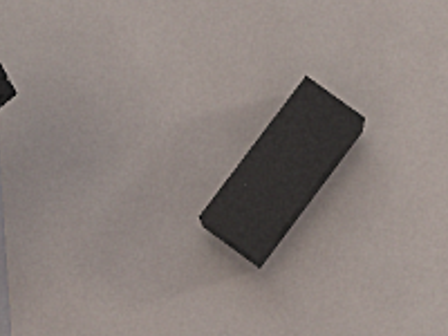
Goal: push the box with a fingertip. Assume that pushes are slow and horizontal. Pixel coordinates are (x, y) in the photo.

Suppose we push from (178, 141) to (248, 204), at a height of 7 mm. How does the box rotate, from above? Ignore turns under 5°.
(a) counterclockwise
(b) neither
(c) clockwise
a
